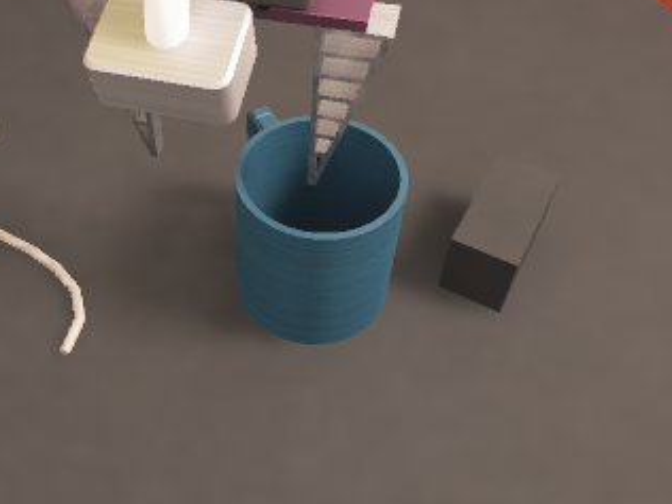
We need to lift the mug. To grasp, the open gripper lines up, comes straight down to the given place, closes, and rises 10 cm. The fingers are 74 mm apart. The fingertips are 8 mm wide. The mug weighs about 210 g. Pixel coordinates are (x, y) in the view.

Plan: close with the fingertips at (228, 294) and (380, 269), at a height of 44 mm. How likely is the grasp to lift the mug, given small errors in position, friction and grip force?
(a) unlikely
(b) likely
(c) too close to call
a
